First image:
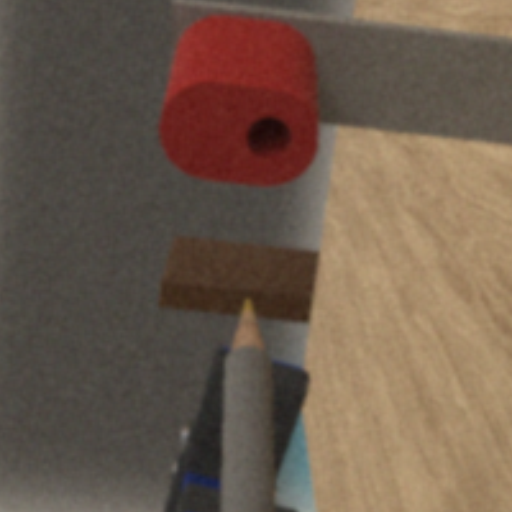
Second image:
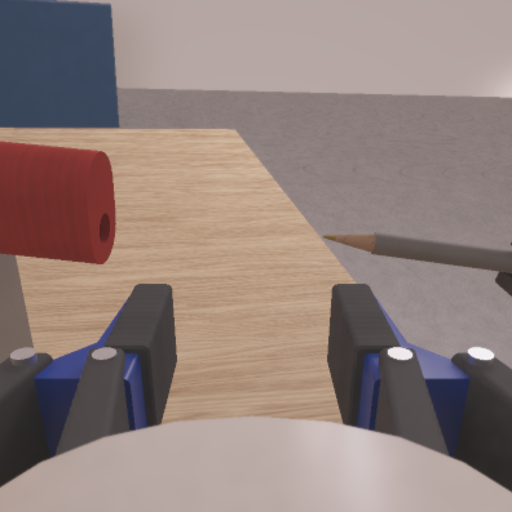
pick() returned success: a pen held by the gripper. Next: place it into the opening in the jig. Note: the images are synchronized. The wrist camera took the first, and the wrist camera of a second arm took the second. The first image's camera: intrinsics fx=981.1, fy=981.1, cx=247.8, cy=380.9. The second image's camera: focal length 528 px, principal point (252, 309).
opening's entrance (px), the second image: (104, 228)
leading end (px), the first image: (248, 300)
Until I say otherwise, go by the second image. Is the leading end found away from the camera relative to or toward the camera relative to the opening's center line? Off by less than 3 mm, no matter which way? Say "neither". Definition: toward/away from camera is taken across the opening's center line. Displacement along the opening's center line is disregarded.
away
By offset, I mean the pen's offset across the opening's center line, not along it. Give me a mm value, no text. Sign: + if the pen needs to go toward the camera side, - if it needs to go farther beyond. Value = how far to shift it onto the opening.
3.7
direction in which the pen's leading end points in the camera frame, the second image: [-0.99, -0.14, 0.02]
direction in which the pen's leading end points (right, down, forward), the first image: [0.00, -0.65, 0.76]
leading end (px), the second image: (322, 236)
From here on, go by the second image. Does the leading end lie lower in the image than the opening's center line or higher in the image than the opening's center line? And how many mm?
5.0 mm higher
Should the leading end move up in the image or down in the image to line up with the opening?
down
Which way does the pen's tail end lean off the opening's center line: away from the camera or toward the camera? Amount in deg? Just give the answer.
1° away
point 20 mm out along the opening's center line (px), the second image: (163, 235)
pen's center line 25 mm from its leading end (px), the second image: (397, 246)
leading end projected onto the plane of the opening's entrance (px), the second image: (109, 214)
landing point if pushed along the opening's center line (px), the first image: (259, 114)
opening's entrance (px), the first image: (269, 138)
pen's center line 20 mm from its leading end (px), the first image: (248, 376)
